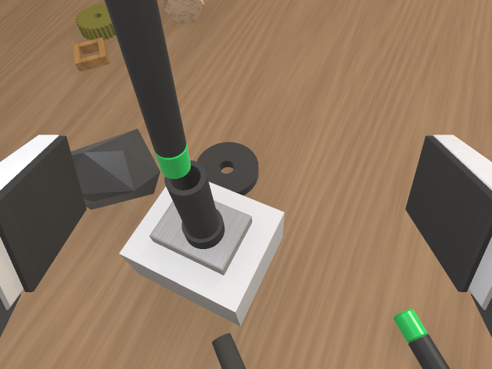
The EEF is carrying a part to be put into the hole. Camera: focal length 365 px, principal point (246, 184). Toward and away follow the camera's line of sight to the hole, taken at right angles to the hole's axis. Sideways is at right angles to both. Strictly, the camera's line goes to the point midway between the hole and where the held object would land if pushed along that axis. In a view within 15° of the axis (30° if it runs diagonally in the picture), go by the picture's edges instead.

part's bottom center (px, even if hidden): (176, 167)
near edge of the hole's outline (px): (190, 189)
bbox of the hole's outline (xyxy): [170, 164, 200, 190]
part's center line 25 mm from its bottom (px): (164, 126)
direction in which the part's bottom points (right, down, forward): [-0.01, 0.54, 0.84]
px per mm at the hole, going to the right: 2.4
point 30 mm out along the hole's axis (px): (168, 130)
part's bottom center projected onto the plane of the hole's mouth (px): (178, 175)

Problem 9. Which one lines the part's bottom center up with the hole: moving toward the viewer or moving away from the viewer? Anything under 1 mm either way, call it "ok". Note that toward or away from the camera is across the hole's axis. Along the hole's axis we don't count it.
toward

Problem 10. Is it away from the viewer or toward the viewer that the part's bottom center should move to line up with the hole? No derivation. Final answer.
toward

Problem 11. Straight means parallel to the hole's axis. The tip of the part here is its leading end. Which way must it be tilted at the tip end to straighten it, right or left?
right

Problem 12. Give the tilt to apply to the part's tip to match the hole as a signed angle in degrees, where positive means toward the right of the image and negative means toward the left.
+3.8°

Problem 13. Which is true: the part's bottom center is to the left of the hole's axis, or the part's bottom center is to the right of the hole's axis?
left

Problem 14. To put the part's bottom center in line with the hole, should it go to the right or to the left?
right
